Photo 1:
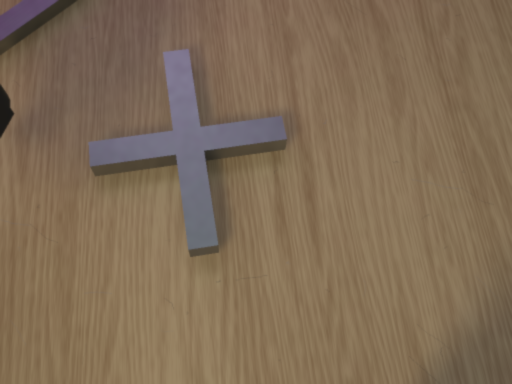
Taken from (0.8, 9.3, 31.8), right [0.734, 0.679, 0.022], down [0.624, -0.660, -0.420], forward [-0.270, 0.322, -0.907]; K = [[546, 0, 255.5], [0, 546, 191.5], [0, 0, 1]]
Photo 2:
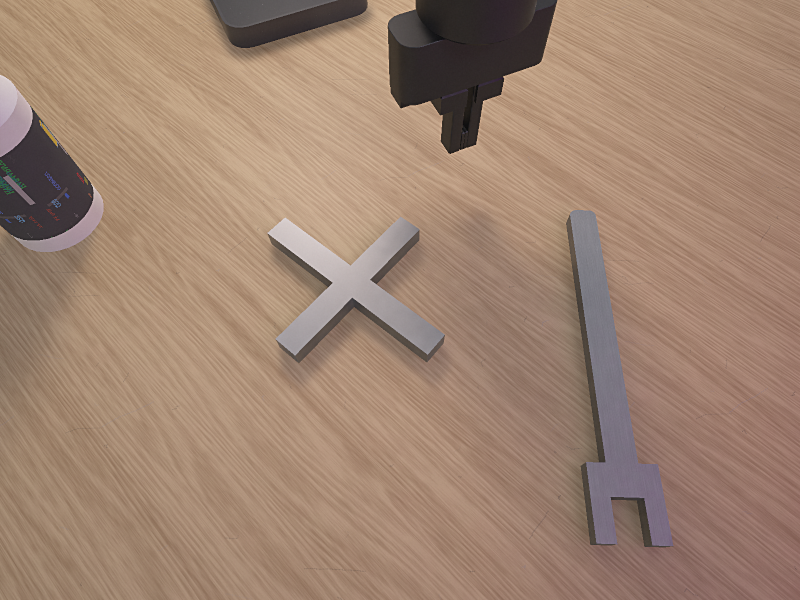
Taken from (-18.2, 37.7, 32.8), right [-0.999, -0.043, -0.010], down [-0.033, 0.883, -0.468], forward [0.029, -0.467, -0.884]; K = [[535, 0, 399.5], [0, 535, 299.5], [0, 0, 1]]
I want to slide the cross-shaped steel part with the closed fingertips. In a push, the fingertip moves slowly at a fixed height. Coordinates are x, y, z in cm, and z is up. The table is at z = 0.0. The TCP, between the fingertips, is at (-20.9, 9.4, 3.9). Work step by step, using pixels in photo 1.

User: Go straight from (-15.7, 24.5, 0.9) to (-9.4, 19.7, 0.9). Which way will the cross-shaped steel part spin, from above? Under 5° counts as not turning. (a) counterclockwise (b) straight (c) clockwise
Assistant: Center of mass: (189, 145)
Path: (219, 85) to (237, 188)
Looking along the push, its line passes 2.6 cm left of the center of mass.
Pushing on the left turns it clockwise.
Answer: c
